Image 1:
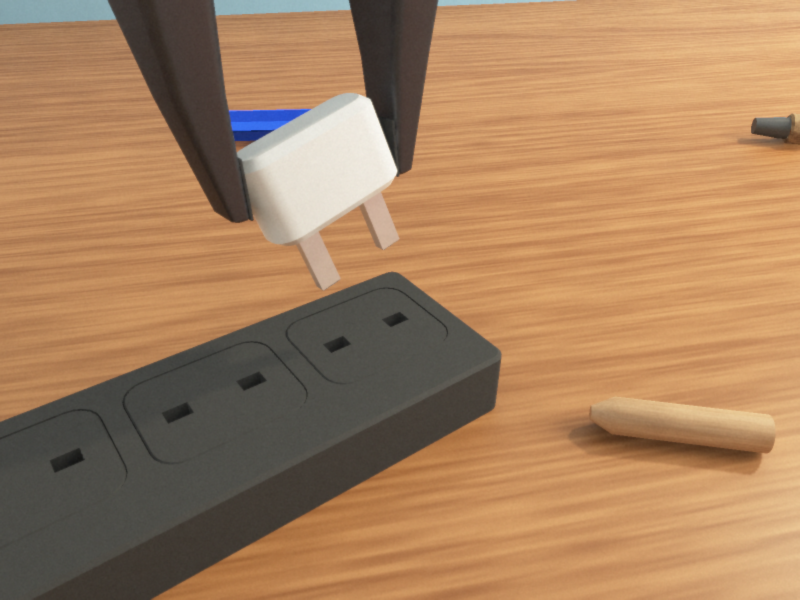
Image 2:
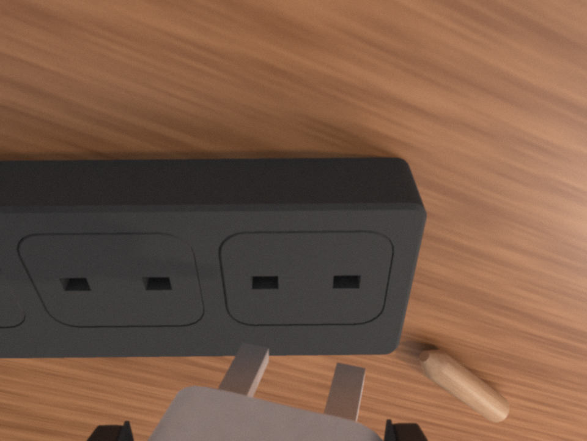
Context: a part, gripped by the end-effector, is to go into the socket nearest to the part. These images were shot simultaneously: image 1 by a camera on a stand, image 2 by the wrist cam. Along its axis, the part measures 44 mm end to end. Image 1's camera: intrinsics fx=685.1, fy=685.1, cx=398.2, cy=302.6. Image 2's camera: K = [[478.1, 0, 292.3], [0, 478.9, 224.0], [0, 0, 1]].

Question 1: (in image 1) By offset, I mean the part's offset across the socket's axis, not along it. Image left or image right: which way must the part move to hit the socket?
Image right

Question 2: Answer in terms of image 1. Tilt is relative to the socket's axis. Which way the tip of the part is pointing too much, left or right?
It points too much to the right.

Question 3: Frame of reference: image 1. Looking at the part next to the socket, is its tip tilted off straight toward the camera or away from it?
Its tip is tilted off toward the camera.

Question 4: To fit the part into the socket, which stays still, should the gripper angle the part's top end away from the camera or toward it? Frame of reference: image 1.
Angle the top end 2 degrees toward the camera.

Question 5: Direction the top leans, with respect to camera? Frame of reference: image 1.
Away from the camera.
